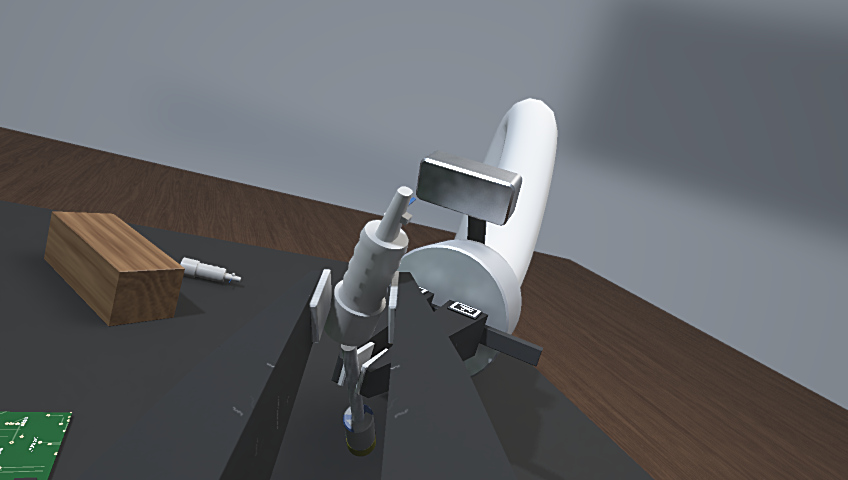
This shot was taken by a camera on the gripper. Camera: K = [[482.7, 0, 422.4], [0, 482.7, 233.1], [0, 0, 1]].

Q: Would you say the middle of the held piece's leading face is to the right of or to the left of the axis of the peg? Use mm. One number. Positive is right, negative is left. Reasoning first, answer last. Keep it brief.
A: Leading end at [347, 326], peg at [348, 344]
Gap along the axis ≈ 12.4 mm
Pushed straight on, it lands at [350, 347]
Its miss has a component of 1.4 px right
Scale that way ≈ 2.86 px/mm
Offset = 1.4 / 2.86 = 0.5 mm
Answer: 0.5
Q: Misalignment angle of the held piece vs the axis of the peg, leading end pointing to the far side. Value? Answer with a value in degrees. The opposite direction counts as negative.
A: -5
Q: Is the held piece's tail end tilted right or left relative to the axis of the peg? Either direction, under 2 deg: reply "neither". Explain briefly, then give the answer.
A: Leading end at [347, 326]
50 mm back along its center line: [398, 207]
If it were straight, that would be at [333, 215]
The difference has a component of 67.2 px right
At about 3.65 px/mm, that's 67.2 / 3.65 = 18.4 mm
Its tail end leans asin(18.4 / 50) = 22° that way, so its leading end points left
Answer: right
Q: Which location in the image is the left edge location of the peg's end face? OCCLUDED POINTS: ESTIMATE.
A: [340, 345]
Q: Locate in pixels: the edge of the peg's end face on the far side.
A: [347, 338]
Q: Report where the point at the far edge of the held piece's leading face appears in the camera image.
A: [344, 308]
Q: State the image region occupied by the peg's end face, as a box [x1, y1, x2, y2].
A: [340, 338, 356, 351]
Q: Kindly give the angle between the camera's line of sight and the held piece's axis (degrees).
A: 46 deg
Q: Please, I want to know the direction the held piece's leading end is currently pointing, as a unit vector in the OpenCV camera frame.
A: [-0.37, 0.78, 0.51]
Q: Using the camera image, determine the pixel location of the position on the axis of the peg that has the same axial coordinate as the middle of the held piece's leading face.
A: [345, 323]
